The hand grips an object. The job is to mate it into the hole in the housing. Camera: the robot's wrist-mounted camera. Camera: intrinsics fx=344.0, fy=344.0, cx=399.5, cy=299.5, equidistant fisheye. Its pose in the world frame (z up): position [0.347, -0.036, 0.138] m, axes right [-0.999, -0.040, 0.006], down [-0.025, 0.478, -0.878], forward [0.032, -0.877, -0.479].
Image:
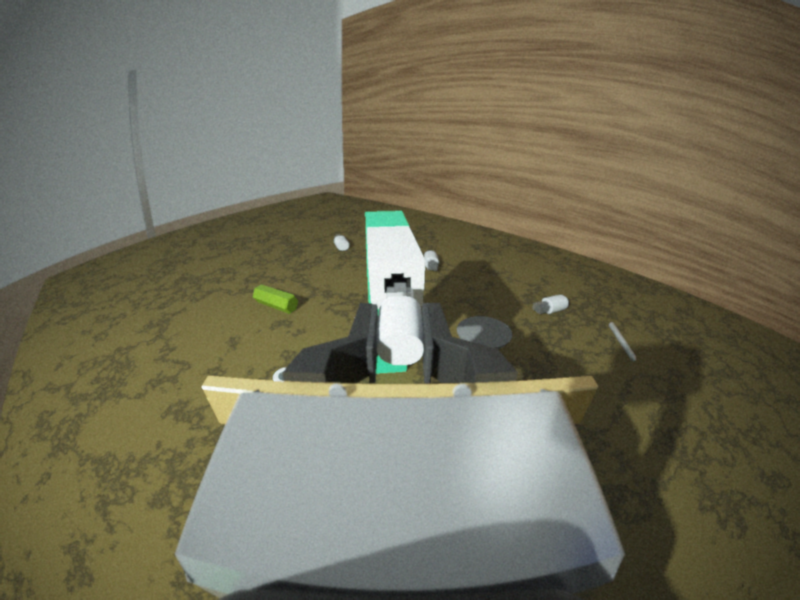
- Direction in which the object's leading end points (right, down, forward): [0.00, -0.50, 0.86]
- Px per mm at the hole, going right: 2.1
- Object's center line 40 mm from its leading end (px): [400, 348]
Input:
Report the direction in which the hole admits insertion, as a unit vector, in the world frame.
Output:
[0.15, -0.99, 0.00]
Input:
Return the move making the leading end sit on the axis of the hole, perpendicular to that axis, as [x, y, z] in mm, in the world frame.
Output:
[0.2, 0.0, 0.0]
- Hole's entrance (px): [397, 285]
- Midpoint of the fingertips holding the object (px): [400, 322]
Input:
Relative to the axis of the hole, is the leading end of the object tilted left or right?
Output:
Right
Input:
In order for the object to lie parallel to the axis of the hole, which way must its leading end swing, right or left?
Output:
Left
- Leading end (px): [399, 293]
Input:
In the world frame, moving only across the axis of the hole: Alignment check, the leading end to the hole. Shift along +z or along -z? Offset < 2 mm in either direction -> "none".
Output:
none
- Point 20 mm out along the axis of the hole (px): [402, 305]
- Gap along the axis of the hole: 8.9 mm
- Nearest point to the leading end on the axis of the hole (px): [399, 293]
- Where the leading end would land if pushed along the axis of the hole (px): [397, 284]
